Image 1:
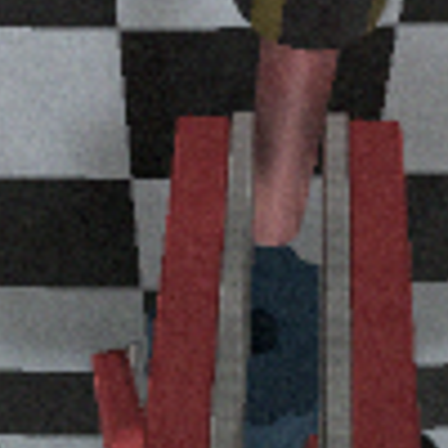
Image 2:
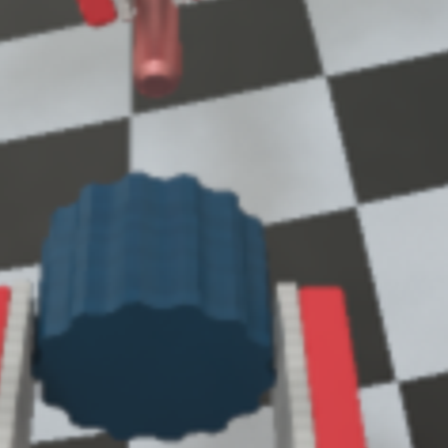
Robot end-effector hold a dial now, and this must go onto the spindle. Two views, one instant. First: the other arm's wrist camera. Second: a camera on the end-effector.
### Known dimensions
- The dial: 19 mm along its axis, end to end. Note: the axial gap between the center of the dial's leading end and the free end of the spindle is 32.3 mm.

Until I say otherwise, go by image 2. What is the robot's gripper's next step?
It's lined up and straight, so guide it straight on.

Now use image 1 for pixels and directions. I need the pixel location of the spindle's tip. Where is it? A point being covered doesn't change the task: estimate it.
(270,223)

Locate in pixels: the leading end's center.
(252,330)

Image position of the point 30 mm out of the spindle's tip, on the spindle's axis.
(253,324)

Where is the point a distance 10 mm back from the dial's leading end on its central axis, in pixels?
(247,357)

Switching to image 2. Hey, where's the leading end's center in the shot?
(155,250)

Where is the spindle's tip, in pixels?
(156,85)

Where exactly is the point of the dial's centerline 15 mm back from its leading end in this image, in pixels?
(153,347)

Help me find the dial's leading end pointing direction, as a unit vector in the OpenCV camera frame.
[0.02, -0.58, 0.81]

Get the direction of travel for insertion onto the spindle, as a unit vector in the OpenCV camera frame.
[0.02, -0.58, 0.81]

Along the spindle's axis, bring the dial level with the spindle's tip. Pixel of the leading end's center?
(156,84)

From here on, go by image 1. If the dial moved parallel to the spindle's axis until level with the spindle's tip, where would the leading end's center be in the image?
(270,222)
